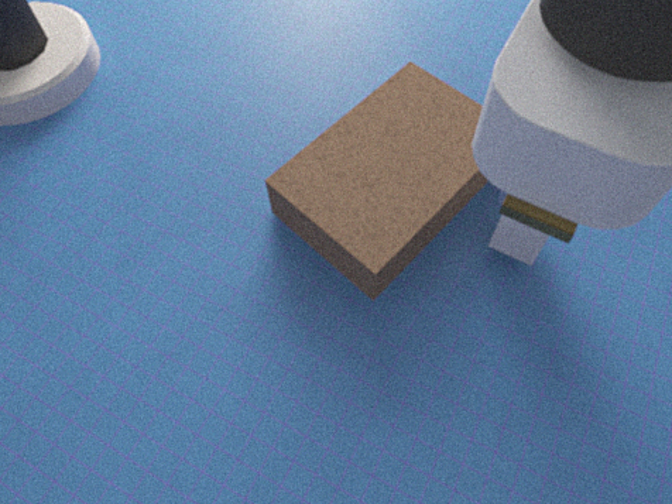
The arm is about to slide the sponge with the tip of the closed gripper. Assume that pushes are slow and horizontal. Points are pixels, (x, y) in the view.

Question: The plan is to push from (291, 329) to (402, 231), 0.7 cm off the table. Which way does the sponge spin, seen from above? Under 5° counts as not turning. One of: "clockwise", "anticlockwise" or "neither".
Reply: anticlockwise
